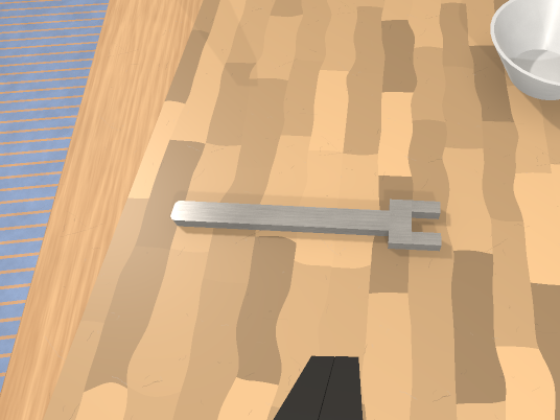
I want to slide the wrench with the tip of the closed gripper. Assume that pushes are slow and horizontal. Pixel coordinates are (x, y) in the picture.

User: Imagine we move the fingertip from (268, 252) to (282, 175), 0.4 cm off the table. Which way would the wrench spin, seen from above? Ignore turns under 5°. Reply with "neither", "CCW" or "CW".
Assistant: CW
